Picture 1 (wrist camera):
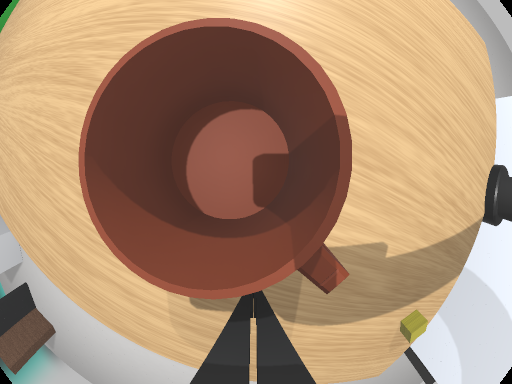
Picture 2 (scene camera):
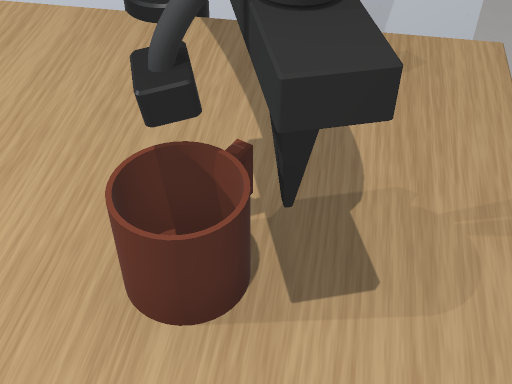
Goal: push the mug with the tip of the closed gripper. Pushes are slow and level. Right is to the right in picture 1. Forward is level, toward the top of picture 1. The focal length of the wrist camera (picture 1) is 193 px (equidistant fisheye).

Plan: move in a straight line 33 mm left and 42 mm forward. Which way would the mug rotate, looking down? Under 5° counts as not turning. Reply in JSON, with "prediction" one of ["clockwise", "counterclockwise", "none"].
{"prediction": "clockwise"}
